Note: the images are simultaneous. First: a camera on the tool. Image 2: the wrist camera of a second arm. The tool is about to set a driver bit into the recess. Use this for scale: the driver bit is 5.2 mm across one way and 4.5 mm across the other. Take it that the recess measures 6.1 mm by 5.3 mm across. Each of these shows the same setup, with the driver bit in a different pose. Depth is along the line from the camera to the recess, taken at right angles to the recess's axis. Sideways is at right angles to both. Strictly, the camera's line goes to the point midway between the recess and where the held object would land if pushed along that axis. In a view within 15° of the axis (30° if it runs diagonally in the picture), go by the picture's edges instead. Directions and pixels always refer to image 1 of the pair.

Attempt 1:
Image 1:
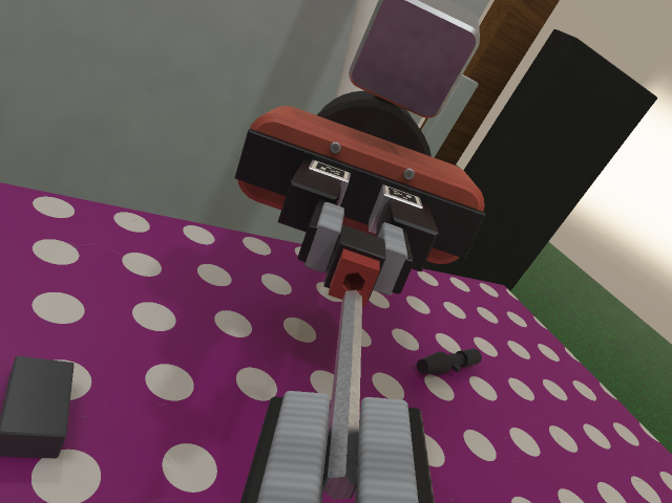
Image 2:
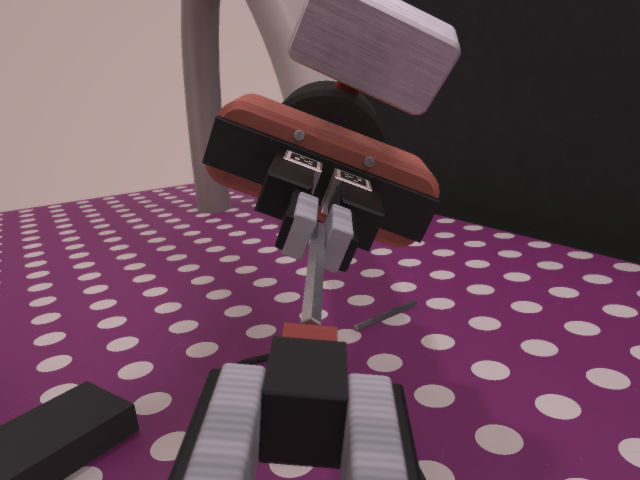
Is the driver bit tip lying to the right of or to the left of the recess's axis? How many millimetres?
Left, 0.1 mm
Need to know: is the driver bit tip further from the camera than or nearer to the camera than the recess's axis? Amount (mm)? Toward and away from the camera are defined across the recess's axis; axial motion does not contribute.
Further, 0.3 mm
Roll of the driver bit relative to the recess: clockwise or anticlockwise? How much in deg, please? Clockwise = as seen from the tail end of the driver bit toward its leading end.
0°
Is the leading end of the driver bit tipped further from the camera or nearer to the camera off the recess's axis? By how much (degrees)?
0°
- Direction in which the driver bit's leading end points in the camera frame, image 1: [0.06, -0.34, 0.94]

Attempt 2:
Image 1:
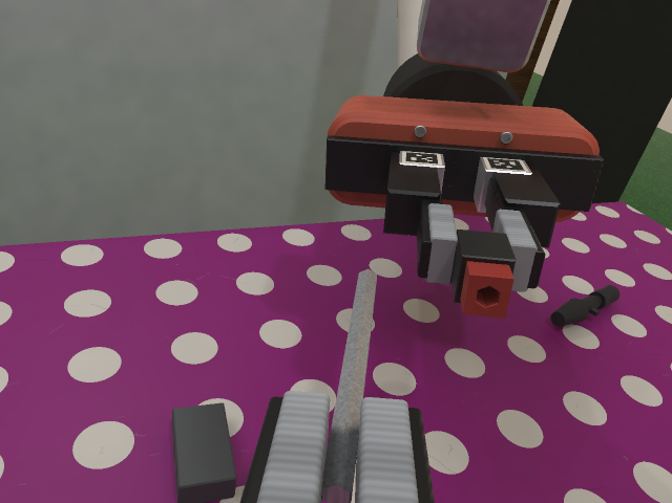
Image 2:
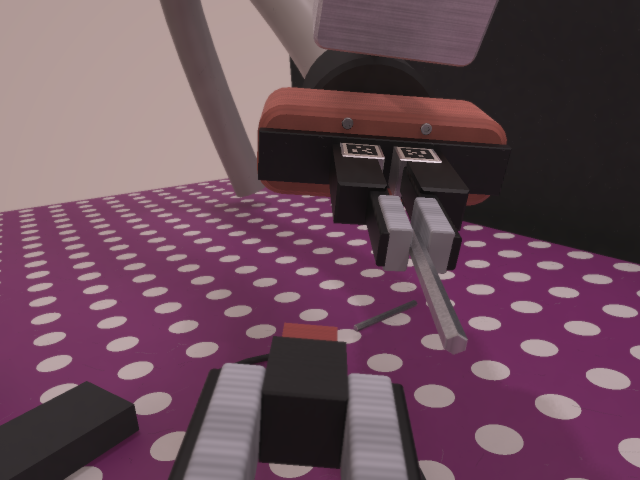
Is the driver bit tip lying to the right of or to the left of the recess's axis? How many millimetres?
Left, 29.1 mm
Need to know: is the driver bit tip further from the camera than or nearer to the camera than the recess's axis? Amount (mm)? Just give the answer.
Nearer, 7.9 mm
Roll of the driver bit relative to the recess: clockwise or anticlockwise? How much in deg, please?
0°
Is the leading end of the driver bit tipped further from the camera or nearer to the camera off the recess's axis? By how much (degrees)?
0°
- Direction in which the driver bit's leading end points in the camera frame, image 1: [0.12, -0.45, 0.89]

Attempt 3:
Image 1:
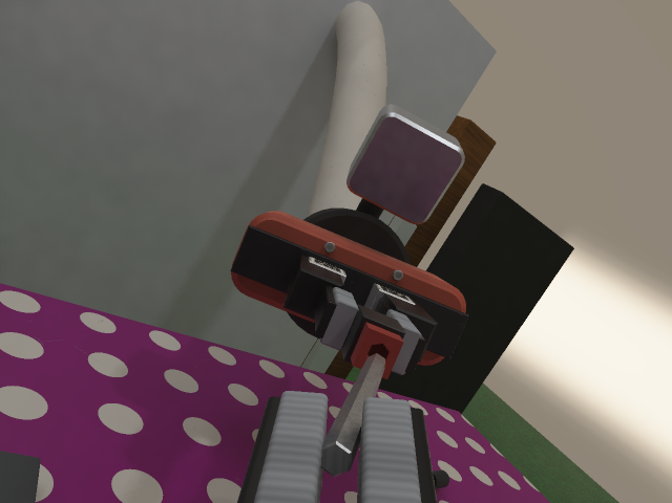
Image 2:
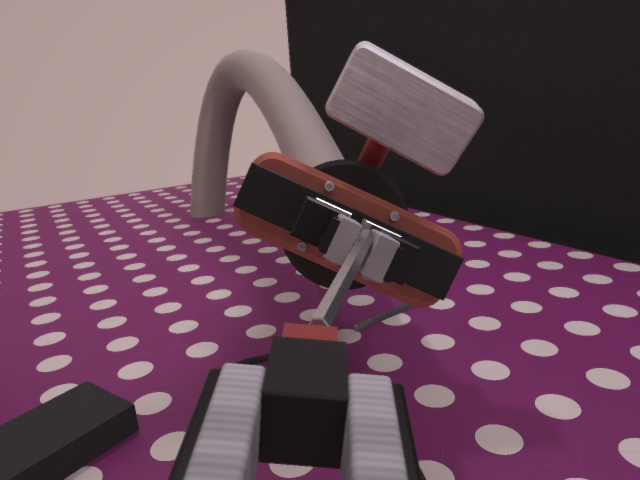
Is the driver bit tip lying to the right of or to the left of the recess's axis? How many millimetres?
Left, 1.4 mm
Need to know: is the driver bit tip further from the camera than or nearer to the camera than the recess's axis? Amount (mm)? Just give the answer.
Nearer, 1.1 mm
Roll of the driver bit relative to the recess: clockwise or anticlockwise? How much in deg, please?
Anticlockwise, 20°
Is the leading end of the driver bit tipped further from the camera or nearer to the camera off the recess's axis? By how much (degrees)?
Further, 9°
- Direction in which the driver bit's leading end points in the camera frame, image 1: [0.17, -0.01, 0.99]

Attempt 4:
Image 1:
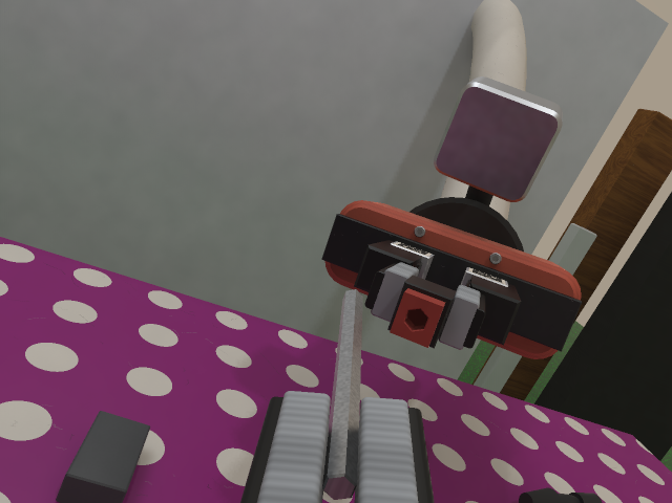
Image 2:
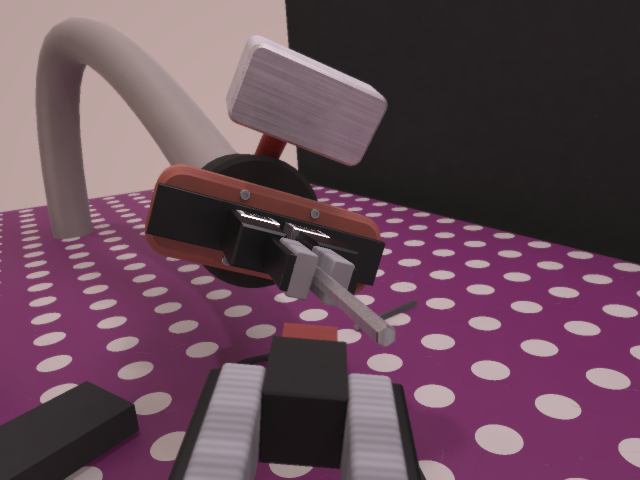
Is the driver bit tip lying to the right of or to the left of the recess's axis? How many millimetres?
Left, 15.3 mm
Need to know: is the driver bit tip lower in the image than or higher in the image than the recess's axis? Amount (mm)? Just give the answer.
Higher, 6.1 mm
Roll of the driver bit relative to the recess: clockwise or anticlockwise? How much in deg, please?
Clockwise, 2°
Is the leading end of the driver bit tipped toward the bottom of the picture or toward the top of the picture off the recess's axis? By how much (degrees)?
Up, 16°
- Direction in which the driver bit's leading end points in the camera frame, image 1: [0.06, -0.34, 0.94]
